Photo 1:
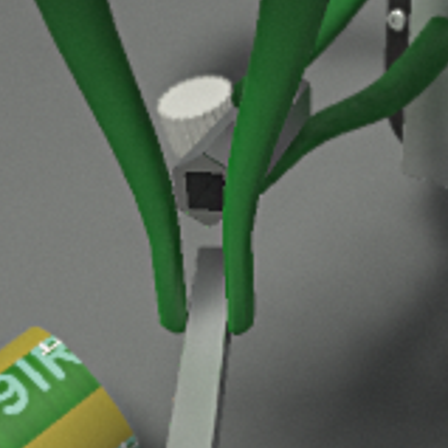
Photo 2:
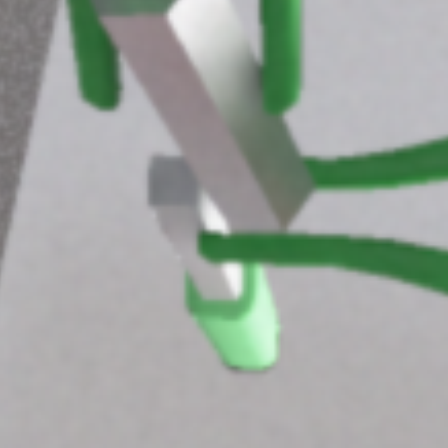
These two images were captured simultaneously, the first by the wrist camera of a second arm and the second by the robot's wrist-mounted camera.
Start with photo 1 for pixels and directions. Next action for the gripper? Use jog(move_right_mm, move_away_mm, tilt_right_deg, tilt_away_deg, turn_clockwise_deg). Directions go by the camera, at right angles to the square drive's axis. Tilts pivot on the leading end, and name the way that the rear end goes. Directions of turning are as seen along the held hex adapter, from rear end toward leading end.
jog(3.7, 10.7, -14, -9, -3)

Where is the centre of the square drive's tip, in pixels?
(218, 262)

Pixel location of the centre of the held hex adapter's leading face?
(205, 191)

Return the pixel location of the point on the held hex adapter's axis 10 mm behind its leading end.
(224, 169)

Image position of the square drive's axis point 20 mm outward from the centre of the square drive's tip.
(227, 194)

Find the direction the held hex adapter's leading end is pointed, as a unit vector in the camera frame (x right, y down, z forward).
[-0.26, 0.48, -0.84]

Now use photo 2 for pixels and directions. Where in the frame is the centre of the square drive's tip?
(173, 180)

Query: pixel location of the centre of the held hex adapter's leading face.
(263, 189)

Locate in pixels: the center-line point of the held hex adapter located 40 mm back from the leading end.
(171, 17)

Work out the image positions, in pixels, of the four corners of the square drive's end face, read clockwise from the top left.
(149, 154), (201, 156), (198, 206), (146, 205)

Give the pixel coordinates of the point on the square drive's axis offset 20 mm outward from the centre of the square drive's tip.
(155, 141)

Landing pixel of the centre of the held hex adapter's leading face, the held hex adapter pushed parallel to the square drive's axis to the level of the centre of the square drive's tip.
(264, 196)

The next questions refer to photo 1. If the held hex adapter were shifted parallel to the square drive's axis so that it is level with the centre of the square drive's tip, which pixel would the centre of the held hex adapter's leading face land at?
(203, 206)
